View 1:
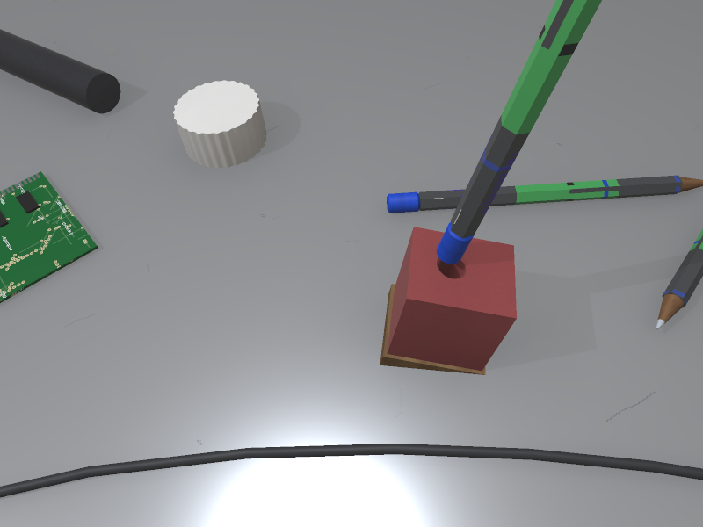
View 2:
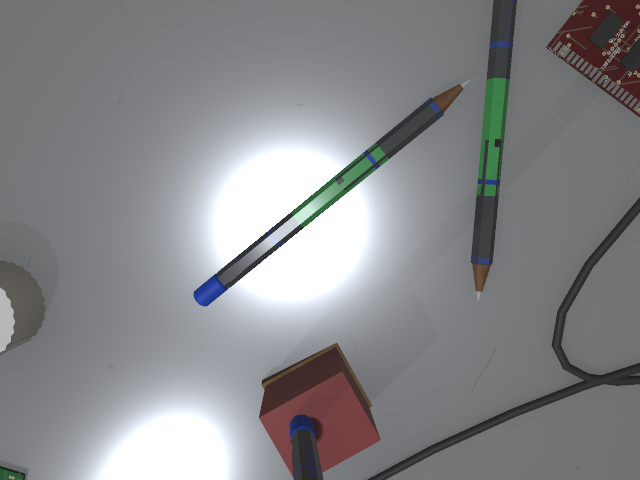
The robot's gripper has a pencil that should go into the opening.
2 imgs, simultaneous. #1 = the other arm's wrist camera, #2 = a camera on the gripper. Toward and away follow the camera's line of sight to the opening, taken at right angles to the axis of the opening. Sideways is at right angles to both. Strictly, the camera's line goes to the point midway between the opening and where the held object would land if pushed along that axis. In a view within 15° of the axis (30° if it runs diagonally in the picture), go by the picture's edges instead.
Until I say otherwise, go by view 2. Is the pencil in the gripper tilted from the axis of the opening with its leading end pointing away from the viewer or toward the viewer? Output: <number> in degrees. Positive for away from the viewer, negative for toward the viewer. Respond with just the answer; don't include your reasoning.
2

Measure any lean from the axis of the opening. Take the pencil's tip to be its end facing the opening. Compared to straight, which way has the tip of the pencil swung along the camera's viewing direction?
Away from the camera

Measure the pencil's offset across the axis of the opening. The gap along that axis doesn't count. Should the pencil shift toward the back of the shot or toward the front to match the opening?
Toward the back

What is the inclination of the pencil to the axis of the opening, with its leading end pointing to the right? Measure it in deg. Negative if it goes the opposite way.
-3

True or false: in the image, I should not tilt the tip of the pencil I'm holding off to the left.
True
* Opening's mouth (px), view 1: (452, 265)
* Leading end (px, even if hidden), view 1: (448, 255)
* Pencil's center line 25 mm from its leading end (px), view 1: (475, 202)
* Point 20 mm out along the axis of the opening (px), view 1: (470, 224)
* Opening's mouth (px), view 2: (310, 430)
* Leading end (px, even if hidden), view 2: (301, 424)
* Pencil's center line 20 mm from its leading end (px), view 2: (304, 447)
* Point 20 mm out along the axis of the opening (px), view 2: (311, 456)
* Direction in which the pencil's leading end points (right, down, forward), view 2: [-0.08, -0.02, 1.00]
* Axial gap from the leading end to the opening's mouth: 0.3 mm
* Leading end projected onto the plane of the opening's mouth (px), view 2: (301, 424)
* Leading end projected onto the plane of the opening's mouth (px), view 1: (447, 256)

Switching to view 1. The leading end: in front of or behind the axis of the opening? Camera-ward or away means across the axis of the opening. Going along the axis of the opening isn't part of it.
Behind

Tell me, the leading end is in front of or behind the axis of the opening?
Behind
